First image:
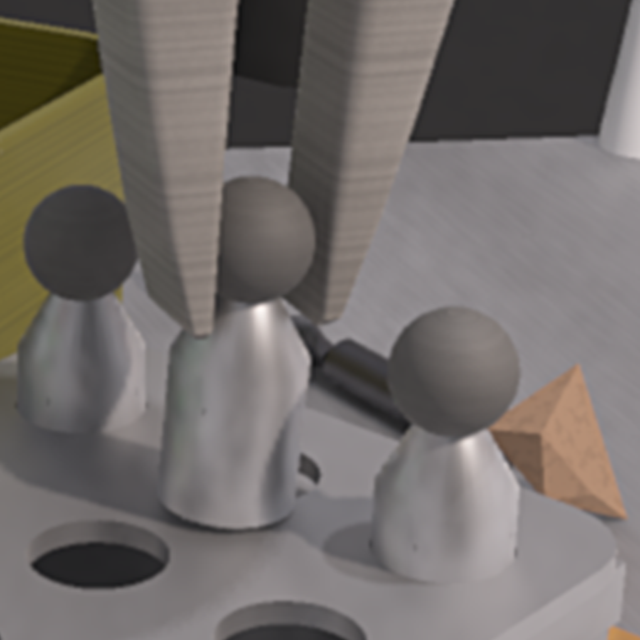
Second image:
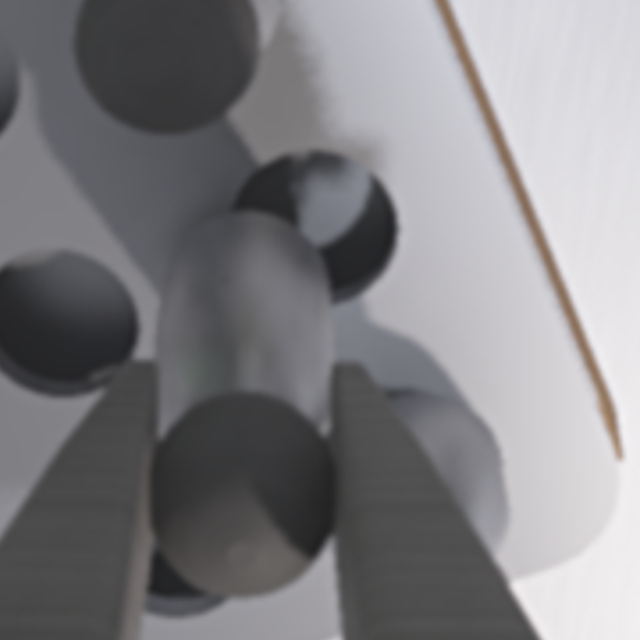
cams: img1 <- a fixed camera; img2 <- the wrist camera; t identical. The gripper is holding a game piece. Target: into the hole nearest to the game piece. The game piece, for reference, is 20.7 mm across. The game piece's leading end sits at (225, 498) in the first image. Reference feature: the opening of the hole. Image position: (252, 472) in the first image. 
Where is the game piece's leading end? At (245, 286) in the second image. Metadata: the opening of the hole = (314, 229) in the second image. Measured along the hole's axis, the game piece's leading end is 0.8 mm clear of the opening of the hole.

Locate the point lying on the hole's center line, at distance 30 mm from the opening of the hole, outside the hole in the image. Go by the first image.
(257, 294)

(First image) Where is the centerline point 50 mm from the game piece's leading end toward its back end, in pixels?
(255, 187)

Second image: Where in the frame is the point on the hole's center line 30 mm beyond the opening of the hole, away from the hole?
(306, 352)

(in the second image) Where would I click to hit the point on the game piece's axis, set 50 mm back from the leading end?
(242, 546)

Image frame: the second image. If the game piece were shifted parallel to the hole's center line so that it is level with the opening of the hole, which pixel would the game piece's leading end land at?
(246, 283)

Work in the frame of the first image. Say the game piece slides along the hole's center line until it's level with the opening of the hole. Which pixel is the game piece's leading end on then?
(225, 503)

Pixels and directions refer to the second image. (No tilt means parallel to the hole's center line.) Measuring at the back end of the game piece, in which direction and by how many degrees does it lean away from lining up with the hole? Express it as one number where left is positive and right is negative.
-4°

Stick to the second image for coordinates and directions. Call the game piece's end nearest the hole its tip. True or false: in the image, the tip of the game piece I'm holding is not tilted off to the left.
False

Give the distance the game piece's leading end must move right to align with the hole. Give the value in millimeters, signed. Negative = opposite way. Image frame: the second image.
7.7

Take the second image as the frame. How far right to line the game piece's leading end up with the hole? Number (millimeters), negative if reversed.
7.7

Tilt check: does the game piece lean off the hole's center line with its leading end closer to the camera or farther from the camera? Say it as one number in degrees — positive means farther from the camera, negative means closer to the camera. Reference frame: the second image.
0

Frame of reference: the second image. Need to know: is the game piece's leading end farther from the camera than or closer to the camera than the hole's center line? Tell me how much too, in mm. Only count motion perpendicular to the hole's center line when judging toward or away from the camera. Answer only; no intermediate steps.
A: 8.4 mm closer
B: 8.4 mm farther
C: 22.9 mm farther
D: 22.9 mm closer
B

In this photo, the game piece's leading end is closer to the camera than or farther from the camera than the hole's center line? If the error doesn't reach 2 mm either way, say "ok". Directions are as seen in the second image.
Farther
